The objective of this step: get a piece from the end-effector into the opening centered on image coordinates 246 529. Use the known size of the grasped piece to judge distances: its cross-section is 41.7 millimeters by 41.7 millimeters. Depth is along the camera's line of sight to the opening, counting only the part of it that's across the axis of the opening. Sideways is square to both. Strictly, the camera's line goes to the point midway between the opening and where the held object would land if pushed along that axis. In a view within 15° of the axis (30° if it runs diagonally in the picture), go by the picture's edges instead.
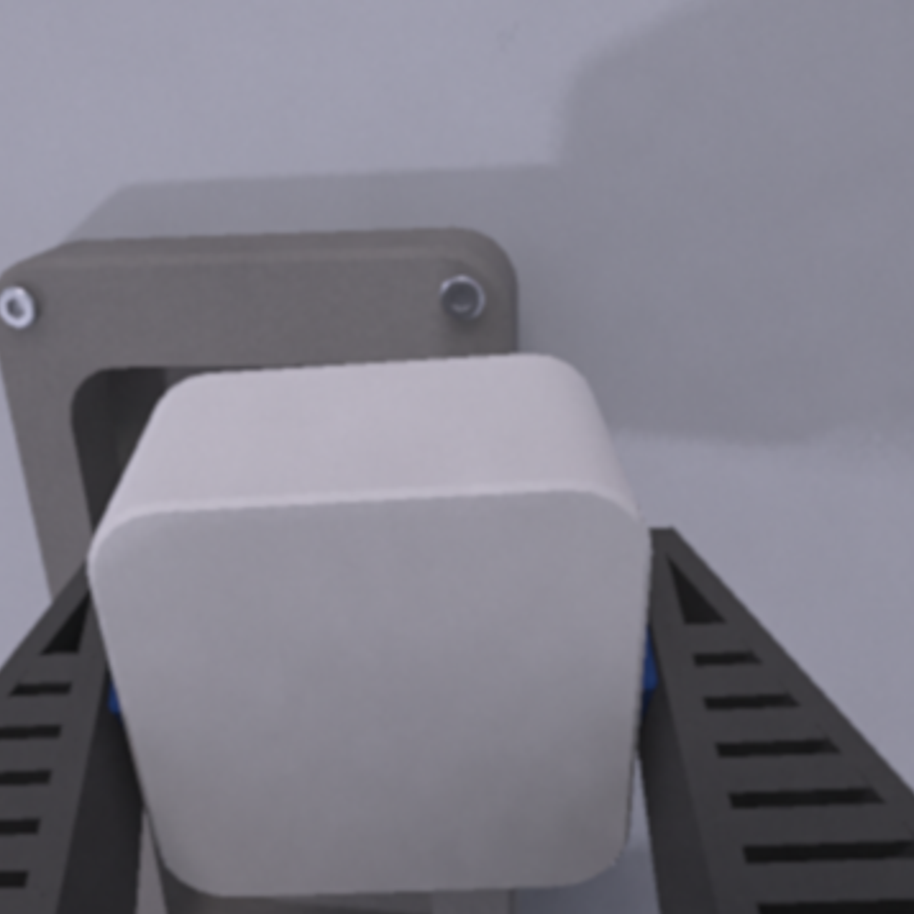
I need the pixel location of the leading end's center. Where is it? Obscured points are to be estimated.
(382, 554)
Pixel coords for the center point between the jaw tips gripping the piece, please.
(379, 572)
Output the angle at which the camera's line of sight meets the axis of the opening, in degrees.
31
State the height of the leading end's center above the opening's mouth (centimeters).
2.50
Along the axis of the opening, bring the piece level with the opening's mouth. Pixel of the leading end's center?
(418, 462)
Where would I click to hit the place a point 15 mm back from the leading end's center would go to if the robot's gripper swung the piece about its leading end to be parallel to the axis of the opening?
(352, 631)
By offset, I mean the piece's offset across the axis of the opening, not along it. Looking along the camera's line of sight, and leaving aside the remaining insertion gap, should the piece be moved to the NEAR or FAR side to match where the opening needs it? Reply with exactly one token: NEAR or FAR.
FAR
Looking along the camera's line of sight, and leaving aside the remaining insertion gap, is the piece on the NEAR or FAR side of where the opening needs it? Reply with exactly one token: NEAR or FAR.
NEAR
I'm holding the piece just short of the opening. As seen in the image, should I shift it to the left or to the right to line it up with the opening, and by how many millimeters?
To the left, 15.0 mm
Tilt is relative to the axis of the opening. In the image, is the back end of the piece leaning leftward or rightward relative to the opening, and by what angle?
Rightward, 11°
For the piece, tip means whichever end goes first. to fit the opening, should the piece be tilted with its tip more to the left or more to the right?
right
